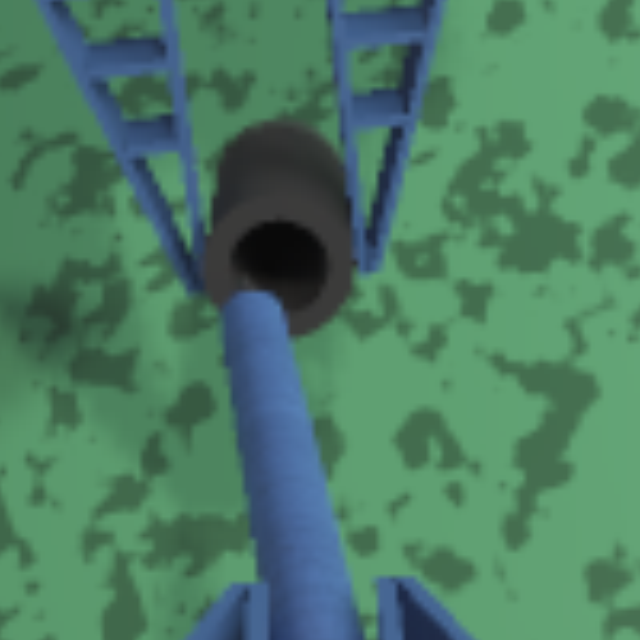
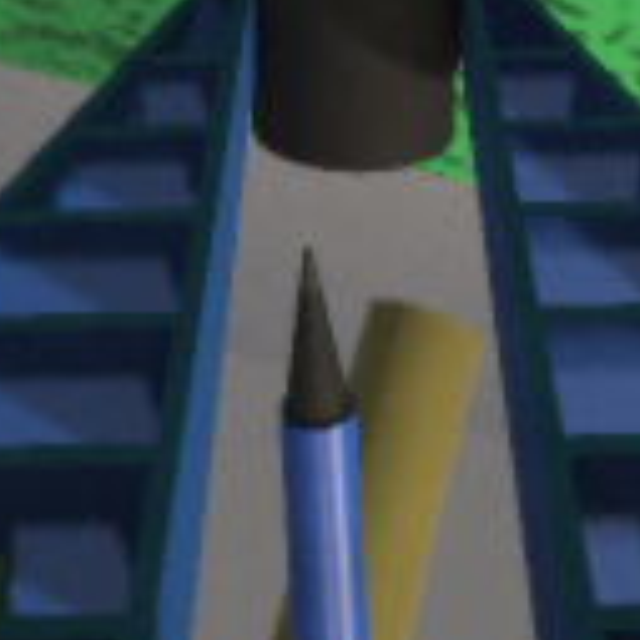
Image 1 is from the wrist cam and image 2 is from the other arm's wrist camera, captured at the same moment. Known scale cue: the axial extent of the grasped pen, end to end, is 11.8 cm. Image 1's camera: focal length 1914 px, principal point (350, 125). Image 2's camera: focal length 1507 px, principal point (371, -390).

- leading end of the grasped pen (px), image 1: (242, 276)
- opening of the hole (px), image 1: (278, 267)
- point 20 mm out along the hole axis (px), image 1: (278, 311)
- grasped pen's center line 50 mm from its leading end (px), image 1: (271, 421)
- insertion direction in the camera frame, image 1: [-0.03, -0.21, 0.98]
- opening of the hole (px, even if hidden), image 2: (353, 127)
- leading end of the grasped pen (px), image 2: (307, 247)
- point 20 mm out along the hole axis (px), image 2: (348, 310)
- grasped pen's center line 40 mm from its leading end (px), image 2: (328, 601)
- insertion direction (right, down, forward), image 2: [0.03, -1.00, -0.07]
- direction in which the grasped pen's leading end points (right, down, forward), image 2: [-0.05, -0.99, -0.11]
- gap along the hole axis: 11.8 mm
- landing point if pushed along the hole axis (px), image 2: (310, 137)
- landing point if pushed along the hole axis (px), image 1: (244, 252)

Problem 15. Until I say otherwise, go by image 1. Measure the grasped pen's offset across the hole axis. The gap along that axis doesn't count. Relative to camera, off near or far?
Near

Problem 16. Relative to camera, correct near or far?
Far

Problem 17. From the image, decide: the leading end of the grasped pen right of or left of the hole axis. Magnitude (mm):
left, 4.8 mm

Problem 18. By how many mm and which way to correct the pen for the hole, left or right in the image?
4.8 mm right

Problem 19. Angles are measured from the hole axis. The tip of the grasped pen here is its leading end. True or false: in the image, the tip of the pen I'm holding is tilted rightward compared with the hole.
False

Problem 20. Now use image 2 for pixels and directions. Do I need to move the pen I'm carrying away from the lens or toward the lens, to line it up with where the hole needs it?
I need to move it away from the lens.

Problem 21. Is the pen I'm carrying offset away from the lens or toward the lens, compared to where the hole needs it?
It's offset toward the lens.
